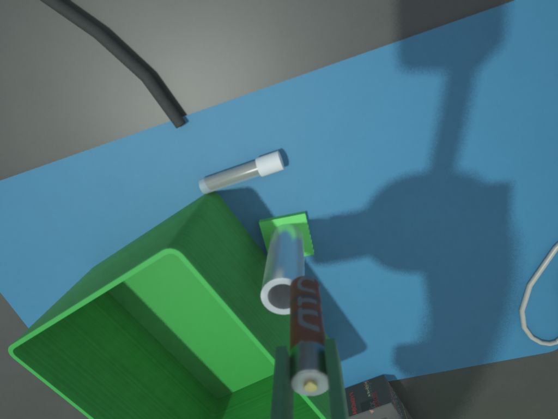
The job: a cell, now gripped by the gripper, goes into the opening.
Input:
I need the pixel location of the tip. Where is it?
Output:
[304, 286]
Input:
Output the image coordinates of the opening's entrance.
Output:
[283, 296]
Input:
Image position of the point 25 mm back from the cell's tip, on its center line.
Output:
[307, 327]
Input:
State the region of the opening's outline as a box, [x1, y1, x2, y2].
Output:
[267, 283, 298, 309]
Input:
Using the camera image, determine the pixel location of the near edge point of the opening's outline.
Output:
[283, 283]
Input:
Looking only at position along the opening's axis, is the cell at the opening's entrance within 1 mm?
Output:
Yes
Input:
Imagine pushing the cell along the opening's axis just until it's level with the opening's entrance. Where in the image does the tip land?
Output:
[304, 286]
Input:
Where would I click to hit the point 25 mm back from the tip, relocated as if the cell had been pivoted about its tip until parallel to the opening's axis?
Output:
[305, 323]
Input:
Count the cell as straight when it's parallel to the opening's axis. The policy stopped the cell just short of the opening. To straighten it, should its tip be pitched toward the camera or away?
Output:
Its tip should be pitched away from the camera.
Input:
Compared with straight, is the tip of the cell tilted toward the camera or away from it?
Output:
The tip is tilted 5° toward the camera.
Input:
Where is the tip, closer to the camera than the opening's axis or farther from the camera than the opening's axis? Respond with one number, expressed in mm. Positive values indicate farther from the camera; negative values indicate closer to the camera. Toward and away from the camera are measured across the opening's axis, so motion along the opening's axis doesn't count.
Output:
-6.8
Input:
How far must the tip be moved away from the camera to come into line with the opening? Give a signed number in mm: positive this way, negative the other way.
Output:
6.8
